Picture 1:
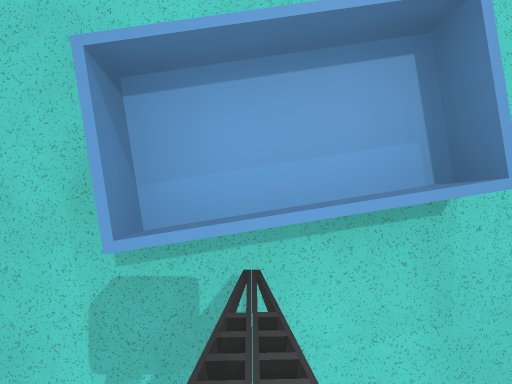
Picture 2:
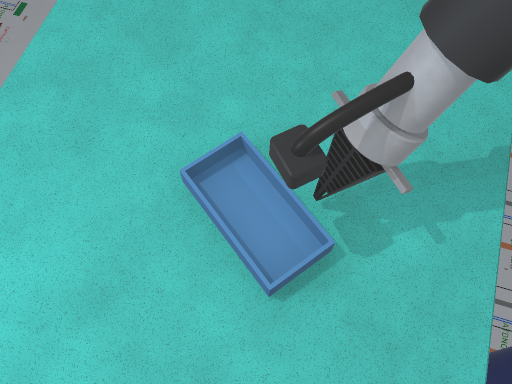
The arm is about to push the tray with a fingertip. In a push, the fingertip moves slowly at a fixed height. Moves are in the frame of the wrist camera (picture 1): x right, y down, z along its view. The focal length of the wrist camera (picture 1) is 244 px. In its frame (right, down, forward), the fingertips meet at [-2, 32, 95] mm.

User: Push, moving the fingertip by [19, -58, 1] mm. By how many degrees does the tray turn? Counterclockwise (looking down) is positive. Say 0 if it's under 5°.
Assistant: 0

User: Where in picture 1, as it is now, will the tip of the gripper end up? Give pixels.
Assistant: [299, 126]

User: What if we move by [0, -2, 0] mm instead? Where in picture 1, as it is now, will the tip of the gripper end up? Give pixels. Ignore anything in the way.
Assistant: [251, 269]

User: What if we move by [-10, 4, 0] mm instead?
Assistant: [225, 284]

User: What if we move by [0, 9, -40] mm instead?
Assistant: [248, 374]
